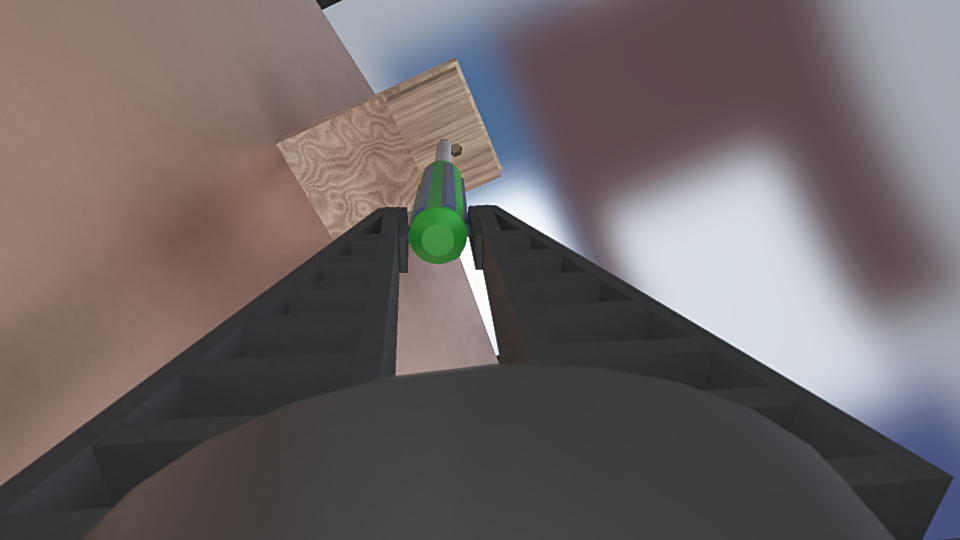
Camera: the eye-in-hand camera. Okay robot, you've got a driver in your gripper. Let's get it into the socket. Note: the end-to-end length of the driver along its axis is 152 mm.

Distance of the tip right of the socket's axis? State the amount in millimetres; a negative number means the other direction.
-5
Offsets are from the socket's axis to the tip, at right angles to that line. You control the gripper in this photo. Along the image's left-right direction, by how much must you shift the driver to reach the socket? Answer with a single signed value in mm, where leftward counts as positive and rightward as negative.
-5 mm
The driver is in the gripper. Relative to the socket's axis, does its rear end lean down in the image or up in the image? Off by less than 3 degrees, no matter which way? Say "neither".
Up
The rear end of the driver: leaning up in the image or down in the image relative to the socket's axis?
Up
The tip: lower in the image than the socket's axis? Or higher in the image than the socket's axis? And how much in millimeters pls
3 mm higher
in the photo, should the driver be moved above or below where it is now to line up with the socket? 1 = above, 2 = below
2
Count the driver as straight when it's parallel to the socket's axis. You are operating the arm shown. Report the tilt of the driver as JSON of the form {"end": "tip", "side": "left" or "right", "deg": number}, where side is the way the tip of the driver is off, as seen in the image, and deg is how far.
{"end": "tip", "side": "right", "deg": 3}
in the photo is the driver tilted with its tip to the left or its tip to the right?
right
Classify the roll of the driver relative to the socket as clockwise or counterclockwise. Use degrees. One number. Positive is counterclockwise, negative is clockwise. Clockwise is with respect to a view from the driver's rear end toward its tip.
-24
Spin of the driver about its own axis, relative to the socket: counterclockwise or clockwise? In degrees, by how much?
24 degrees clockwise
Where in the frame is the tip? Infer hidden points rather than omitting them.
(444, 144)
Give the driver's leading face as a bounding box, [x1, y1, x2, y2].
[437, 138, 450, 150]
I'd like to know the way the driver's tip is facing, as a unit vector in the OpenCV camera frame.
[-0.05, -0.34, 0.94]
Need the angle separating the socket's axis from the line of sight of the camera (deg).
15
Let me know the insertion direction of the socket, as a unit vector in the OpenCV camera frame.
[-0.10, -0.44, 0.89]
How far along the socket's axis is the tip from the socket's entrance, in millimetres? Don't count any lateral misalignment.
Can't tell exactly from nearly end-on: probably 0 to 23 mm. A side view would settle it.
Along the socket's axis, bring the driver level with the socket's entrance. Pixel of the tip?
(443, 143)
